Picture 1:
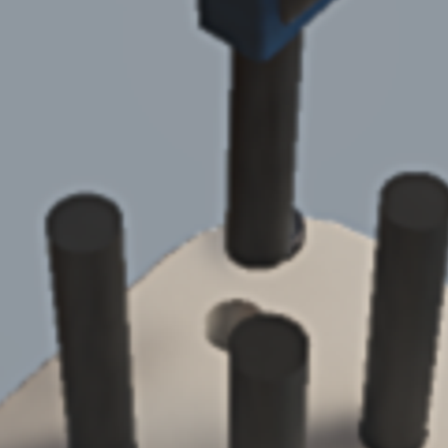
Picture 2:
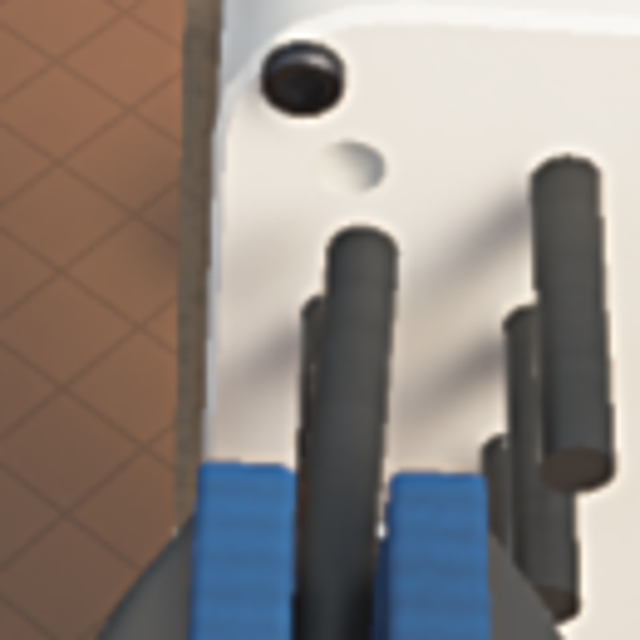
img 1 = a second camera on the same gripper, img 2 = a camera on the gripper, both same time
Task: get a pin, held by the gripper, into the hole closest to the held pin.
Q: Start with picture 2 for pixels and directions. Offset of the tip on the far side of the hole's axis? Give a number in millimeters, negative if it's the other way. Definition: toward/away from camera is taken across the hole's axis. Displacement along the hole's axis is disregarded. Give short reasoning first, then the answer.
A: Picture 2: tip at (362, 252), hole at (349, 168)
Picture 1: tip at (257, 247), hole at (236, 326)
Let g be the gap along the axis, d the offset away from picture 2's camera, and s the offset to the right in picture 2
s ≈ 1.0 mm
In picture 2 it looks 5.3 mm out along the axis: 0.7 g + 0.71 d = 5.3
In picture 1 it looks 5.5 mm out along the axis: 0.61 g - 0.64 d - 0.47 s = 5.5
Solving: g = 8.7 mm, d = -1.1 mm
=> -1.1
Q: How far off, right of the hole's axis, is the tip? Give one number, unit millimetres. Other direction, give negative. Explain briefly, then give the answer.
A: Tip at (362, 252), hole at (349, 168)
Gap along the axis ≈ 8.6 mm
Pushed straight in, it lands at (365, 156)
Its miss has a component of 15.5 px right
Scale that way ≈ 15.16 px/mm
Offset = 15.5 / 15.16 = 1.0 mm
=> 1.0
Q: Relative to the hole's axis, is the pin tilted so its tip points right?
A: yes
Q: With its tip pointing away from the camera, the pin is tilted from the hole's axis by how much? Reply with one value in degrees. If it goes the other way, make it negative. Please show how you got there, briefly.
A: If it were straight, the pin would be seen about 47° from end-on
It's seen about 41° from end-on
Its back end leans 47 - 41 = 6° towards the camera, so its tip points away from the camera
=> 6
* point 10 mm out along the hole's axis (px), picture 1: (236, 237)
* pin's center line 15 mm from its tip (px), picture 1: (265, 82)
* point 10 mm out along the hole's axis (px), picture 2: (346, 279)
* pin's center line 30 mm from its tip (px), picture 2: (331, 608)
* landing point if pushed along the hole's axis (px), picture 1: (256, 322)
